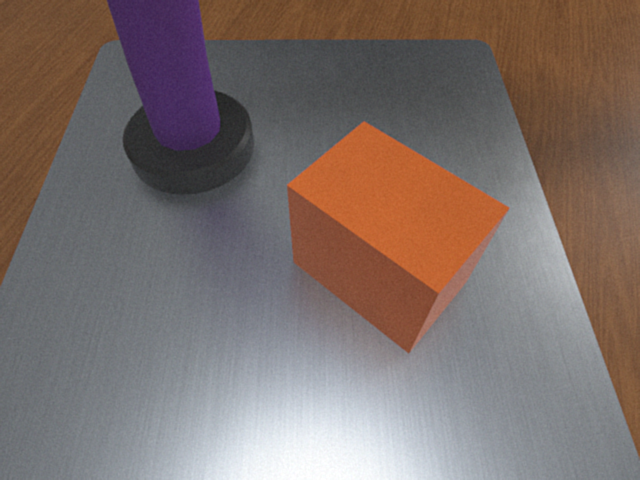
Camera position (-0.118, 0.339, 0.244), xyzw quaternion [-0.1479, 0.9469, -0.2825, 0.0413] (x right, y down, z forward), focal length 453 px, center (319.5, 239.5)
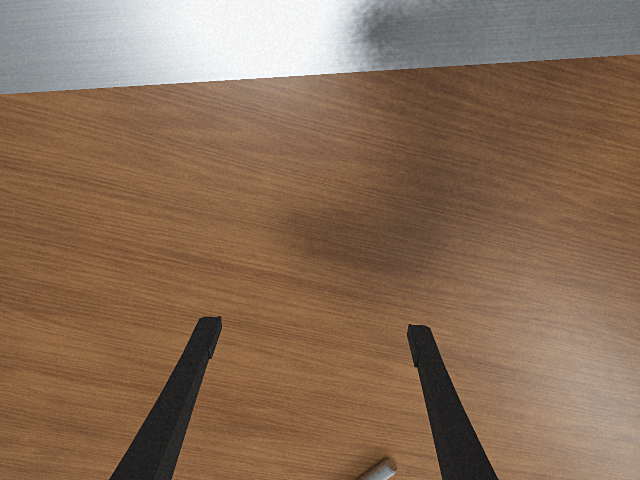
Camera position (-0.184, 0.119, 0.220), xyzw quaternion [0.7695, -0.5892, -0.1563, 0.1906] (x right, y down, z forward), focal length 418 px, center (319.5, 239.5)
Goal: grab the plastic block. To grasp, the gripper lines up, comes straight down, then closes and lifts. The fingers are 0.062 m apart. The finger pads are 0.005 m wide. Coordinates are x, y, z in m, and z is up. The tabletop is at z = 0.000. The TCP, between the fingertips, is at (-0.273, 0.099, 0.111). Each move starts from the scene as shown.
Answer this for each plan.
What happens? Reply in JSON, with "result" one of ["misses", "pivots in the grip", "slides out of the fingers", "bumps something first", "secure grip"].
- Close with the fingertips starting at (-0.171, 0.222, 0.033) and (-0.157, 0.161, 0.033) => {"result": "slides out of the fingers"}
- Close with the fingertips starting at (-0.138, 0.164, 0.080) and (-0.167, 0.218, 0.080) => {"result": "misses"}
